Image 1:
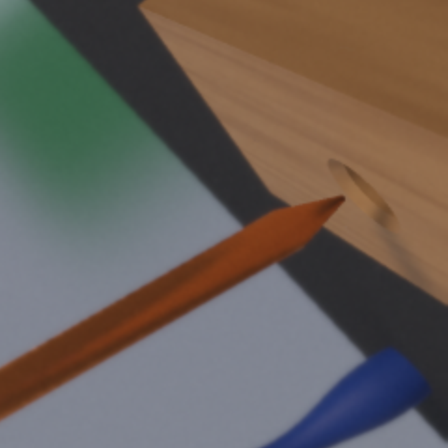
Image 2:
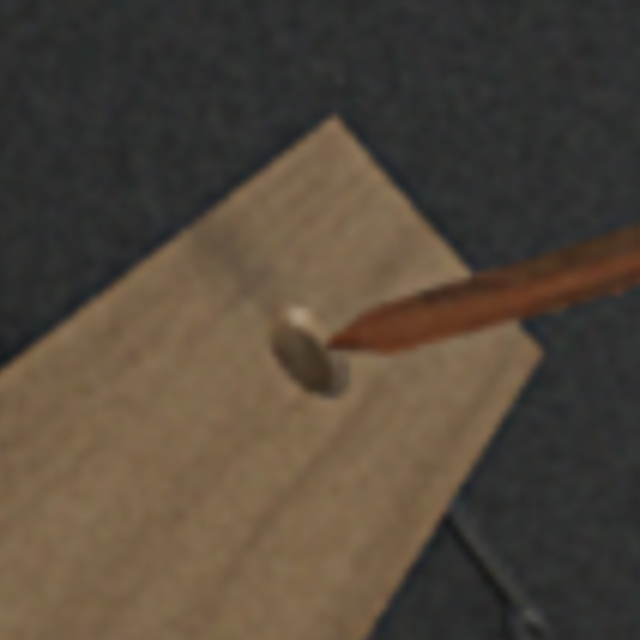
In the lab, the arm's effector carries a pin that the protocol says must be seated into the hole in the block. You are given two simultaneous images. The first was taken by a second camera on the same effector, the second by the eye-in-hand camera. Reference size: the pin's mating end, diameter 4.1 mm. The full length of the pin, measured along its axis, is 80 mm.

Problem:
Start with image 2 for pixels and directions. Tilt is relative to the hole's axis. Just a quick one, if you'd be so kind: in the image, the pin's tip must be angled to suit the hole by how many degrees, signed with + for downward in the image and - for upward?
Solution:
+15°

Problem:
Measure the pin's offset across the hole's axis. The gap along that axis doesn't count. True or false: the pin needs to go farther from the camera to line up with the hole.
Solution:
False

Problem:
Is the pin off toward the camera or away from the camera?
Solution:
away from the camera

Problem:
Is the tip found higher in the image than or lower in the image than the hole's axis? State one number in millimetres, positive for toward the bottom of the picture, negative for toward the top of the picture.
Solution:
0.5

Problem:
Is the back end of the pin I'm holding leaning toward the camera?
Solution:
Yes.

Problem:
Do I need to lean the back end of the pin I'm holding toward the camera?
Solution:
No.

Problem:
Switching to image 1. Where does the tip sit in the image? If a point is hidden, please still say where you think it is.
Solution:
(343, 197)

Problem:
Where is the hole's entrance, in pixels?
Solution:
(363, 195)

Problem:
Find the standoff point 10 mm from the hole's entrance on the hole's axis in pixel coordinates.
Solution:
(269, 262)

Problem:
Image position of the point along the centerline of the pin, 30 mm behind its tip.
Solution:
(63, 357)

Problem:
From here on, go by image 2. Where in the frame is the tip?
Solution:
(327, 345)

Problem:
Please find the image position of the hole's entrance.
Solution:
(308, 351)

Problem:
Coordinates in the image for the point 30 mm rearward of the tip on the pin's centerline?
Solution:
(631, 256)

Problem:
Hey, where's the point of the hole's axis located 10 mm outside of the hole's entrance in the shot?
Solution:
(389, 289)

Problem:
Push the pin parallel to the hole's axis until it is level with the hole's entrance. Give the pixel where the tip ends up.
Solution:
(316, 353)

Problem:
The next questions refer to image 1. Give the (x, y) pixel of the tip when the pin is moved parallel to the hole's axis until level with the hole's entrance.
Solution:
(355, 188)

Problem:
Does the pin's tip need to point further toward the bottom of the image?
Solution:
No
